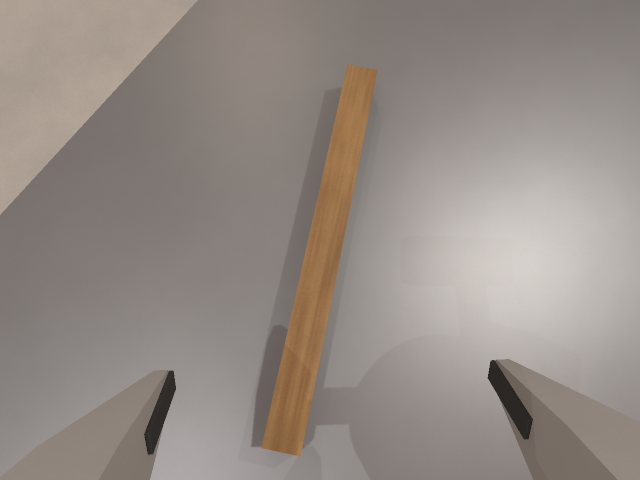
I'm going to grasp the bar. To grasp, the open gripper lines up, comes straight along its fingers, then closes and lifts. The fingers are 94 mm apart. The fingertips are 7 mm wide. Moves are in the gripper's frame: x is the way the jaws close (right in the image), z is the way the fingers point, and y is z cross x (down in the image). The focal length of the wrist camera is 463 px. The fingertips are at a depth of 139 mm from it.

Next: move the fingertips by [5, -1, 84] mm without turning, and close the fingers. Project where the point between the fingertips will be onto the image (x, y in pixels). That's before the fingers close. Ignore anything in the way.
[330, 256]

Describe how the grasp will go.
The fingers miss it, and close on air.

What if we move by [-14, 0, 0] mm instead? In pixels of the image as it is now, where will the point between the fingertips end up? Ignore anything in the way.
[288, 375]

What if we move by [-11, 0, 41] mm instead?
[295, 305]

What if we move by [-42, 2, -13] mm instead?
[181, 417]

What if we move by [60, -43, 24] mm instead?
[517, 207]

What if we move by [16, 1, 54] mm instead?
[361, 290]

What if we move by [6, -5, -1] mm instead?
[354, 362]
